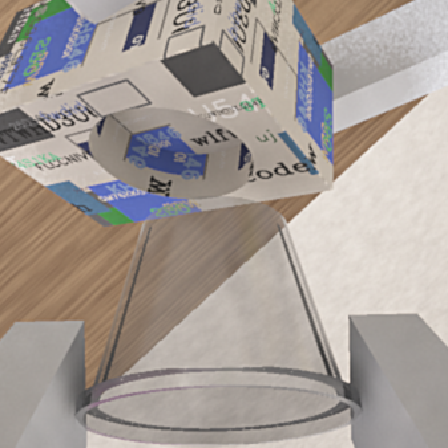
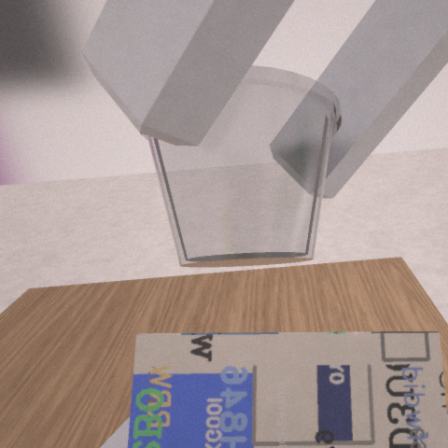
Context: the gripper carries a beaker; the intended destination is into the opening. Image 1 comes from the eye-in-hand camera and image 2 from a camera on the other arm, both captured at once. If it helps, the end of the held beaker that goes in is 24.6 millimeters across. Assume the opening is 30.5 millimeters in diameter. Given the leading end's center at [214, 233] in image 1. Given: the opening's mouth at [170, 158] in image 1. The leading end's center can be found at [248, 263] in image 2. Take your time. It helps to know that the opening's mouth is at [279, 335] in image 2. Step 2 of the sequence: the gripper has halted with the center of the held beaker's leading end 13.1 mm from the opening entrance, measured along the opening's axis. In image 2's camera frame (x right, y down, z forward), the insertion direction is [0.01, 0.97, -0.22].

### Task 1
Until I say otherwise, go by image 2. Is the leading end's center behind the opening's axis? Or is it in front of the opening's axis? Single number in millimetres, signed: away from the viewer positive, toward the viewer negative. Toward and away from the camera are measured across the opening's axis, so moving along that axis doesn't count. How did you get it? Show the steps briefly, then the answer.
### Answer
Image 2: leading end at [248, 263], opening at [279, 335]
Image 1: leading end at [214, 233], opening at [170, 158]
Let g be the gap along the axis, d the offset away from image 2's camera, and s the offset to the right in image 2
s ≈ -6.3 mm
In image 2 it looks 13.2 mm out along the axis: 1.0 g - 0.02 d = 13.2
In image 1 it looks 9.8 mm across the axis (right is positive): -0.71 d - 0.7 s = 9.8
Solving: g = 13.0 mm, d = -7.6 mm
Answer: -7.6

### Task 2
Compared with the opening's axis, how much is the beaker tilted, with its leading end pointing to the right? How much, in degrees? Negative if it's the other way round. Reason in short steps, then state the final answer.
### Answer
Leading end at [248, 263]
20 mm back along its center line: [243, 158]
If it were straight, that would be at [249, 164]
The difference has a component of 5.9 px to the left
At about 5.16 px/mm, that's 5.9 / 5.16 = 1.1 mm
Its tail end leans asin(1.1 / 20) = 3° that way, so its leading end points to the right
Answer: 3

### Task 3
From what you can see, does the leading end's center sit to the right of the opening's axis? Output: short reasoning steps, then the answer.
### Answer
Leading end at [248, 263], opening at [279, 335]
Gap along the axis ≈ 13.1 mm
Pushed straight in, it lands at [246, 334]
Its miss has a component of 33.1 px to the left
Scale that way ≈ 5.28 px/mm
Offset = 33.1 / 5.28 = 6.3 mm
Answer: No

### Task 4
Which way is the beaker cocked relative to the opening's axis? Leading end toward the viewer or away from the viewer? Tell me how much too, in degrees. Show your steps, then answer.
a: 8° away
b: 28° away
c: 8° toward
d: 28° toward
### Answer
Leading end at [248, 263]
20 mm back along its center line: [243, 158]
If it were straight, that would be at [249, 164]
The difference has a component of 6.8 px toward the viewer
At about 2.32 px/mm, that's 6.8 / 2.32 = 2.9 mm
Its tail end leans asin(2.9 / 20) = 8° that way, so its leading end points away from the viewer
Answer: a
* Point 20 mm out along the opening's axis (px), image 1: [148, 263]
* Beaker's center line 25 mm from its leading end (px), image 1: [218, 400]
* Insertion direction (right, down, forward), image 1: [0.14, -0.77, 0.62]
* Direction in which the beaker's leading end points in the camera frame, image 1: [-0.02, -0.75, 0.66]
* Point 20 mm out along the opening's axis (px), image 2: [279, 238]
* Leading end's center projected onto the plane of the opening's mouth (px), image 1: [224, 166]

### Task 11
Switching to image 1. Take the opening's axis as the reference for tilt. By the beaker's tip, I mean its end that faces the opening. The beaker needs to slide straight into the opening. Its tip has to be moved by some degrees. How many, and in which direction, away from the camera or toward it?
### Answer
3 degrees, toward the camera.

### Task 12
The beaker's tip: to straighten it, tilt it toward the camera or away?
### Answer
Toward, by 3°.
